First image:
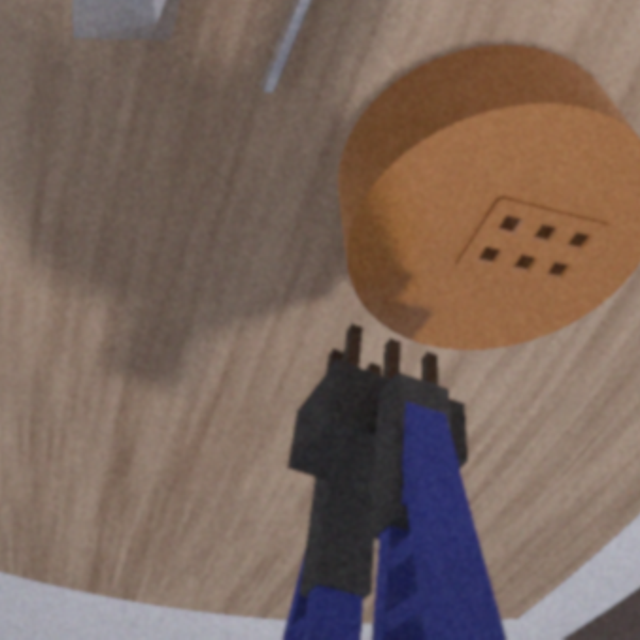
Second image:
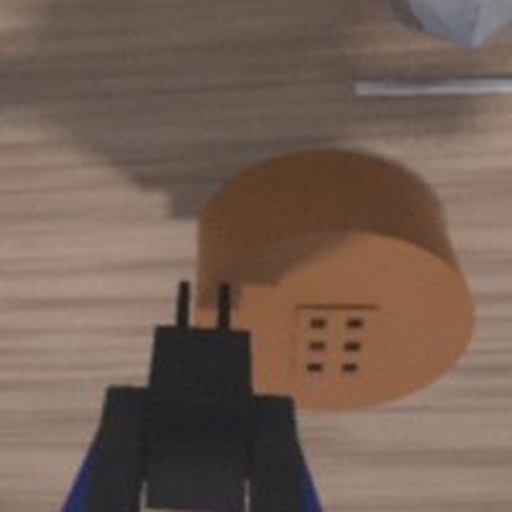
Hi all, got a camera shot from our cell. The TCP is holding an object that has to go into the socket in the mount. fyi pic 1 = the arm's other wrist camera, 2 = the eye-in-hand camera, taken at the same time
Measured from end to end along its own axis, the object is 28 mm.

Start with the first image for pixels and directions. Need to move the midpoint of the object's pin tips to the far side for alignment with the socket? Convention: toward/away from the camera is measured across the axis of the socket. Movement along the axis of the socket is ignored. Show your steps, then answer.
The first image: tip at [382, 355], socket at [535, 249]
The second image: tip at [203, 318], socket at [334, 347]
Let g be the gap along the axis, d the offset away from the first image's camera, and s the offset to the right in the first image
s ≈ -33.6 mm
In the first image it looks 8.5 mm out along the axis: 0.72 g + 0.69 d + 0.11 s = 8.5
In the second image it looks -25.5 mm across the axis (right is positive): -0.87 d + 0.49 s = -25.5
Solving: g = 7.0 mm, d = 10.4 mm
=> No
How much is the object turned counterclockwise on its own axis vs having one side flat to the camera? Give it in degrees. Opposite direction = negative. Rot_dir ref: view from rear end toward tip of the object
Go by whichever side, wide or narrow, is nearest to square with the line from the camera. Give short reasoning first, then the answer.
Across its tip, its midline runs from [339, 339] to [424, 370]
Square to the camera, that would run from [335, 352] to [430, 357]
So it's rolled about 25° clockwise
=> -25
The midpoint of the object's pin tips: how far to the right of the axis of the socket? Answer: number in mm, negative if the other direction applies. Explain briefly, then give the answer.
Tip at [382, 355], socket at [535, 249]
Gap along the axis ≈ 7.0 mm
Pushed straight in, it lands at [378, 329]
Its miss has a component of 173.4 px left
Scale that way ≈ 5.16 px/mm
Offset = 173.4 / 5.16 = 33.6 mm
=> -33.6
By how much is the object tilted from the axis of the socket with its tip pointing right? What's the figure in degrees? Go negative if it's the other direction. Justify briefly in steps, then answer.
Tip at [382, 355]
10 mm back along its center line: [380, 393]
If it were straight, that would be at [389, 395]
The difference has a component of 7.3 px left
At about 5.45 px/mm, that's 7.3 / 5.45 = 1.3 mm
Its rear end leans asin(1.3 / 10) = 7° that way, so its tip points right
=> 7
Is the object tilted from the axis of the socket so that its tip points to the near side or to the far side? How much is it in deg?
Far side, 6 deg
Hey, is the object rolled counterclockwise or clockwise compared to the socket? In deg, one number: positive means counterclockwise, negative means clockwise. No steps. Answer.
-3
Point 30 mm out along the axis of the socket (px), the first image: [585, 364]
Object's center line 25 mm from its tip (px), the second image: [197, 442]
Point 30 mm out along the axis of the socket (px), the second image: [359, 510]
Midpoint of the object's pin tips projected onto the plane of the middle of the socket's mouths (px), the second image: [204, 287]
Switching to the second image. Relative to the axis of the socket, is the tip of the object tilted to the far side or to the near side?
Far side
